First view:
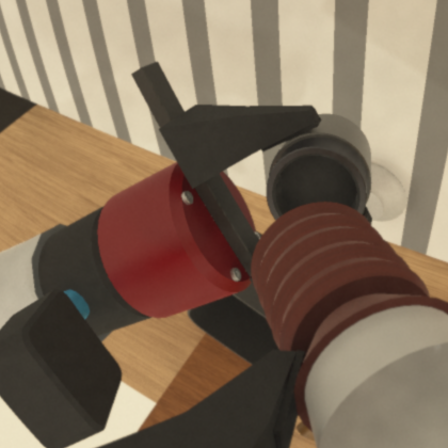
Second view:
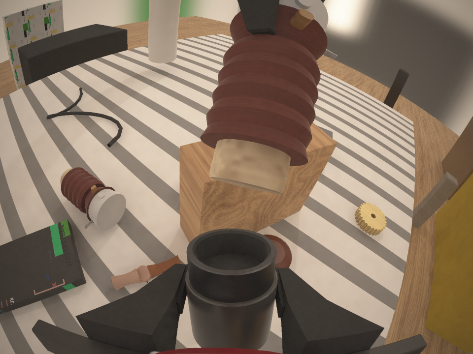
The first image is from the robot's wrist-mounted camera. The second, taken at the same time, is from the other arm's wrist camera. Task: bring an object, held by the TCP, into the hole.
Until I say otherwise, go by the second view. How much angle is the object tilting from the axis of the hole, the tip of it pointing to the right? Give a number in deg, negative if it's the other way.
-12
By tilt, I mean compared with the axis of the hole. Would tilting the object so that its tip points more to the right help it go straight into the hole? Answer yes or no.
yes
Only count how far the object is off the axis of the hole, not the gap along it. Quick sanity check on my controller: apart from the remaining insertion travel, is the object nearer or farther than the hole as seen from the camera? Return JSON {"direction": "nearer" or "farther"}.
{"direction": "nearer"}
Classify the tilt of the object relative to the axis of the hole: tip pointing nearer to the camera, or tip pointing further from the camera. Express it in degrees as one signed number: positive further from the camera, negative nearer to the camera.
-19
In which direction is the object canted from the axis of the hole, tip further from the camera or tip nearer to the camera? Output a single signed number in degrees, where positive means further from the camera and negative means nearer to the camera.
-19
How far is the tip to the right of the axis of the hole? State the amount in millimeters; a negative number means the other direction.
4
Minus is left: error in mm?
4 mm
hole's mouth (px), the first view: [315, 196]
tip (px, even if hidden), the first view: [305, 243]
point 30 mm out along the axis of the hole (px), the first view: [305, 235]
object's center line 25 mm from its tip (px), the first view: [333, 290]
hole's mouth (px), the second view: [231, 247]
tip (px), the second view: [245, 185]
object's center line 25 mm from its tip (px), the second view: [262, 113]
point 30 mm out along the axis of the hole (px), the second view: [232, 166]
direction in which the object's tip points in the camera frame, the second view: [-0.23, 0.97, -0.07]
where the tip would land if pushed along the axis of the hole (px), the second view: [243, 252]
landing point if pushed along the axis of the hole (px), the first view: [313, 211]
